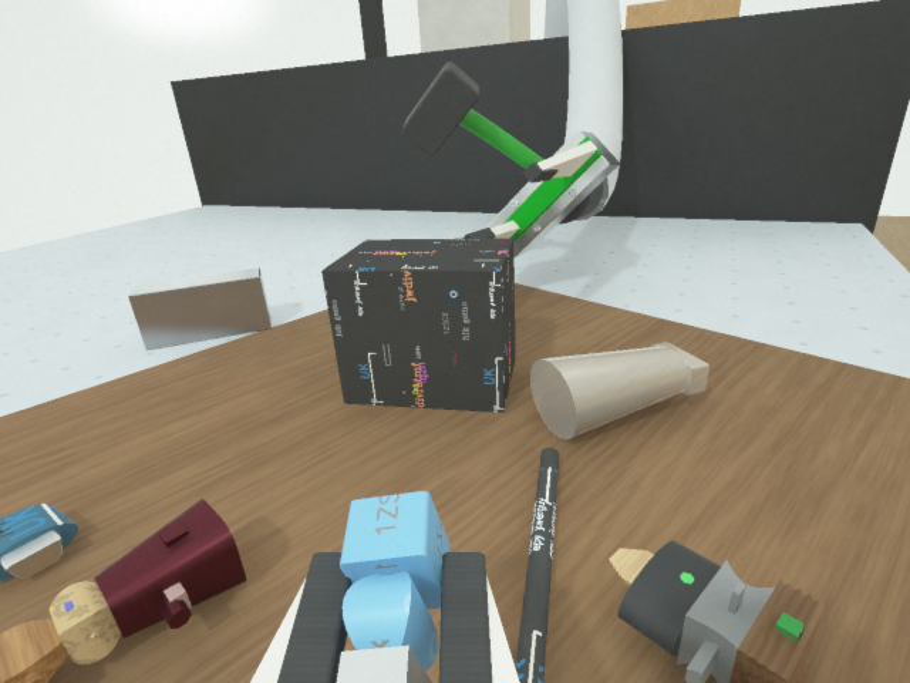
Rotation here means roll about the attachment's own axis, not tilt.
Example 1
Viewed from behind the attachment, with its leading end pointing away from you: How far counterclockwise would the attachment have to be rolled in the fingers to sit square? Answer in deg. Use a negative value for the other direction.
-12
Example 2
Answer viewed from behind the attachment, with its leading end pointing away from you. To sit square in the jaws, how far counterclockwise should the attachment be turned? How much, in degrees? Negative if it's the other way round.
-12
